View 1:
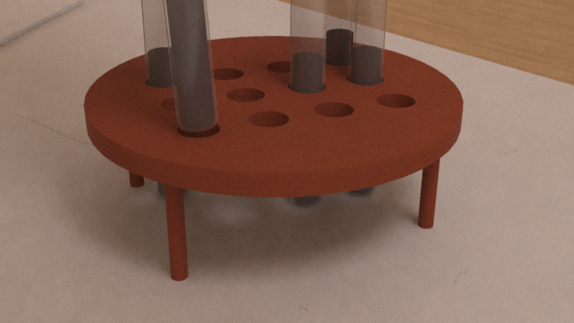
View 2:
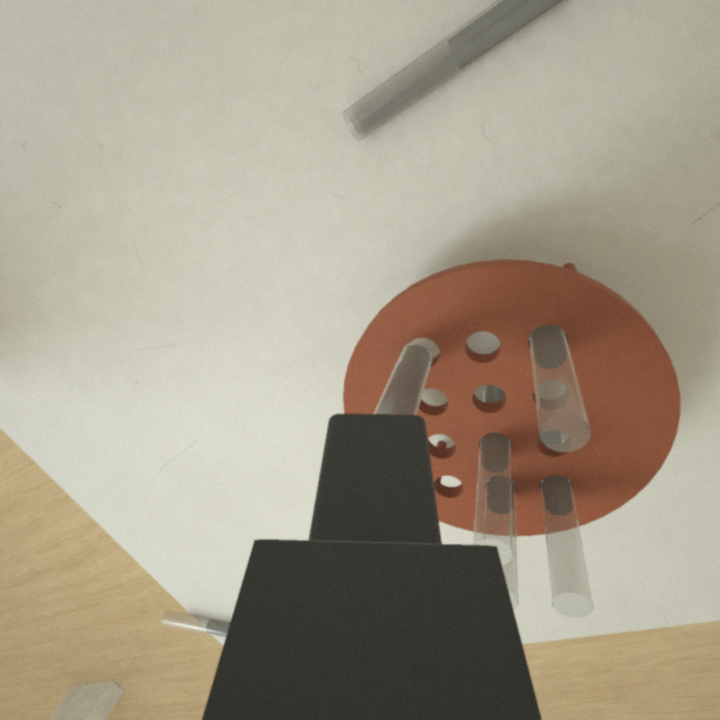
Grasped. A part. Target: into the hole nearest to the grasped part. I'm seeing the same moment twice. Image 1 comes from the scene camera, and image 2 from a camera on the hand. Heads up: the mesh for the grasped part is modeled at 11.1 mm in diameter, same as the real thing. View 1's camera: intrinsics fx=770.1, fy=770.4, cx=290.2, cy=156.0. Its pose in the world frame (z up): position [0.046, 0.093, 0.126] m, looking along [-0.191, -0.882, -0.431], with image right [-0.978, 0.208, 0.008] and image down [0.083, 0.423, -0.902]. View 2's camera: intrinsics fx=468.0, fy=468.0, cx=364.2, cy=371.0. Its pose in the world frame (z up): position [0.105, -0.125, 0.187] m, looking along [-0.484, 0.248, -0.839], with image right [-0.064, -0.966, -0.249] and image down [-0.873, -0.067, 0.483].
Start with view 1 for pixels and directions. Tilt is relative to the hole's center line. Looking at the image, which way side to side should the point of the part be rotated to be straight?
Left
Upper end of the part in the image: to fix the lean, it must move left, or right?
right
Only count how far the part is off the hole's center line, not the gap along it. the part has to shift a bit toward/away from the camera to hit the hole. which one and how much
away, 2 mm
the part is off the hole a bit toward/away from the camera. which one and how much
toward, 2 mm
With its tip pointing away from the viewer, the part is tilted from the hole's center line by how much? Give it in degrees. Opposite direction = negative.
0.1
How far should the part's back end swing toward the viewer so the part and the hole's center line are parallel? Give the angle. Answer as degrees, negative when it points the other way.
-0.1
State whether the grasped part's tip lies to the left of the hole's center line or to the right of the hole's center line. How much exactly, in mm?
0 mm
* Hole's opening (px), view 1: [198, 129]
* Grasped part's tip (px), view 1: [198, 124]
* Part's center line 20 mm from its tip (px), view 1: [190, 54]
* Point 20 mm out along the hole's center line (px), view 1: [195, 60]
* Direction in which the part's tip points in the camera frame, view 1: [0.05, 0.90, 0.44]
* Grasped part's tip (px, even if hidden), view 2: [417, 354]
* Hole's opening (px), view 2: [422, 353]
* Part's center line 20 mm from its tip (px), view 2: [407, 380]
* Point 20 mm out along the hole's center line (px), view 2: [413, 381]
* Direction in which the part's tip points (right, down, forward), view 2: [0.25, -0.44, 0.87]
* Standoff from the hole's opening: 2 mm
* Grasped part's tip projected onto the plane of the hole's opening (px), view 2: [418, 352]
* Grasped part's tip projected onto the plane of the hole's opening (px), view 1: [198, 131]
